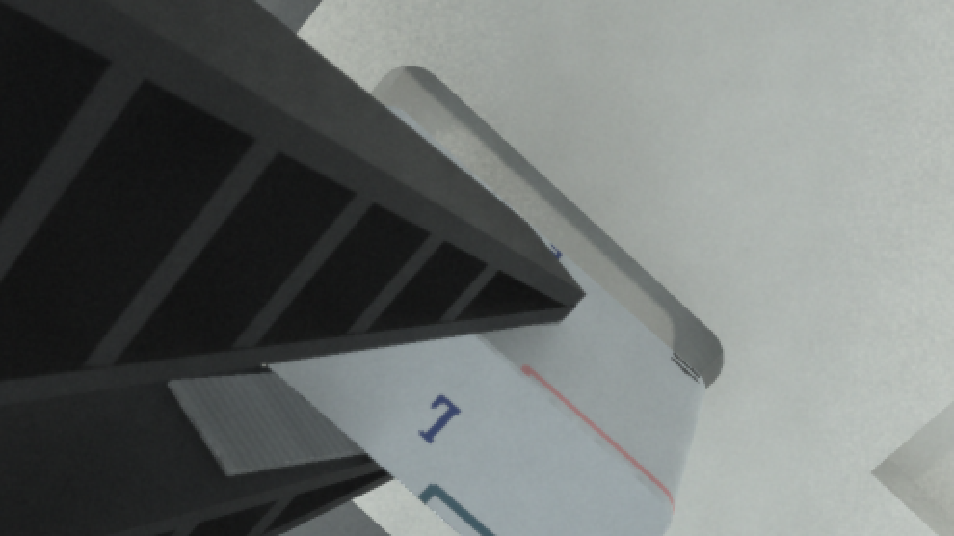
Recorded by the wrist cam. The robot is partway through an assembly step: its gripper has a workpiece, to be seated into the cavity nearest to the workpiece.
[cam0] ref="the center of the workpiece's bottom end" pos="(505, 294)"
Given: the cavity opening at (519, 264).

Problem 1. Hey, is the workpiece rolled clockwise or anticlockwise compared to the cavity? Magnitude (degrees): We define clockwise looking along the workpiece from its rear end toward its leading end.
1° anticlockwise
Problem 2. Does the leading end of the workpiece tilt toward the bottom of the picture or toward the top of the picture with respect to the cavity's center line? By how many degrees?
0°
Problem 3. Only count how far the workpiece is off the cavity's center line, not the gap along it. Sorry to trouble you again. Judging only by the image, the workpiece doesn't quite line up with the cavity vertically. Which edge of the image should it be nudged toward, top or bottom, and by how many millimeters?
Top, 1.5 mm
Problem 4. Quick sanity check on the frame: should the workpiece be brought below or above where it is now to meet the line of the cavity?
Above
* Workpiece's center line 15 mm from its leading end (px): (468, 342)
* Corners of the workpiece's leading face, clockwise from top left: (386, 94), (716, 388), (617, 484), (299, 203)
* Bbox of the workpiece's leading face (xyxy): [299, 94, 716, 484]
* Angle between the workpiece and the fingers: 25°
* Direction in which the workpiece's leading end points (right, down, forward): [0.20, -0.30, 0.93]
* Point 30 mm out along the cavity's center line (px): (443, 359)
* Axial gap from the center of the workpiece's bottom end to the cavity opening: 6.2 mm
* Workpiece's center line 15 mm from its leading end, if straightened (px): (468, 342)
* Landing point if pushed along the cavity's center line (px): (518, 277)
